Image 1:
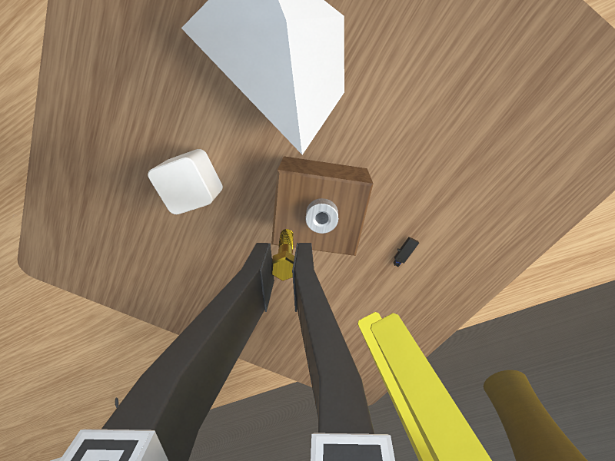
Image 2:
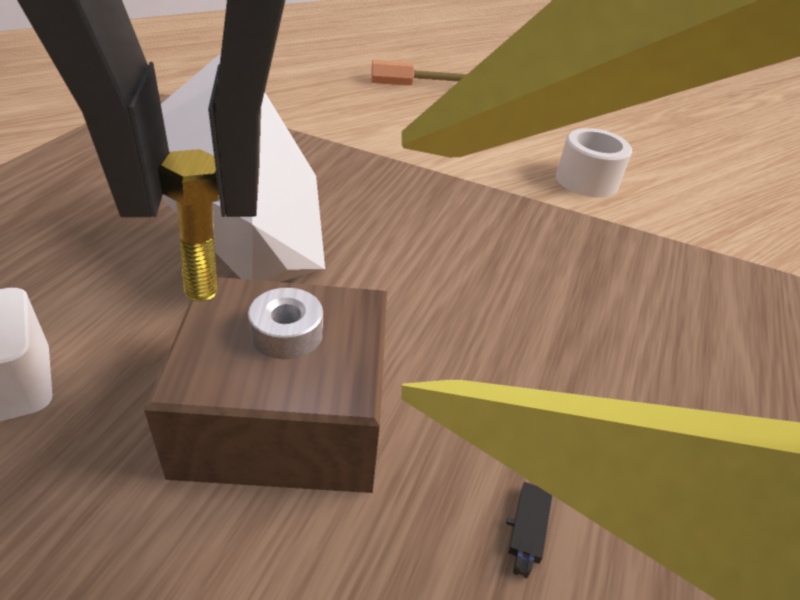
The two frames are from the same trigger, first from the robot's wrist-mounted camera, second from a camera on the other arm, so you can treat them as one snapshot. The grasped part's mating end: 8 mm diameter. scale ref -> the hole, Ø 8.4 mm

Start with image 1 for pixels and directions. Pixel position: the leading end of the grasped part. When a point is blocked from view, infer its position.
(286, 234)

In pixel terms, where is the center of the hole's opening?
(321, 219)

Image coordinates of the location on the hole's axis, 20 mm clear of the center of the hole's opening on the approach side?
(321, 235)

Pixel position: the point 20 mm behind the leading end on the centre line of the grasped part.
(285, 252)

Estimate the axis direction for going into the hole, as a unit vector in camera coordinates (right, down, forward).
[0.03, -0.47, 0.88]

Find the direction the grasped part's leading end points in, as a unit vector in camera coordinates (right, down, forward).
[-0.05, -0.47, 0.88]

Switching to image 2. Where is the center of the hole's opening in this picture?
(285, 310)

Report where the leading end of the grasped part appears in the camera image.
(200, 291)

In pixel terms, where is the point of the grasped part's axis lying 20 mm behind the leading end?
(196, 225)

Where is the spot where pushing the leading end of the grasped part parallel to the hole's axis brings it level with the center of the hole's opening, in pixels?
(206, 324)

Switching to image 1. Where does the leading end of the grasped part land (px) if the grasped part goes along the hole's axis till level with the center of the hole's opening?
(288, 225)

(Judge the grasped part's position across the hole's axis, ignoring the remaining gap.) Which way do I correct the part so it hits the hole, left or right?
right

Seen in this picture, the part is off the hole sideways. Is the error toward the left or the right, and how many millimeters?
Toward the left, 19.8 mm

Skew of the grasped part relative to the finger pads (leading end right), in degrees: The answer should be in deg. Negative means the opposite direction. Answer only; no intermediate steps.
-4

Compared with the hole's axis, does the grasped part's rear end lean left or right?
Right

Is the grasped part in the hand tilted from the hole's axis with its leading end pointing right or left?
Left

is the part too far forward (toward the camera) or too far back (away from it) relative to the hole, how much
too far back, 7.5 mm

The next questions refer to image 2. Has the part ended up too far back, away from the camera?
No
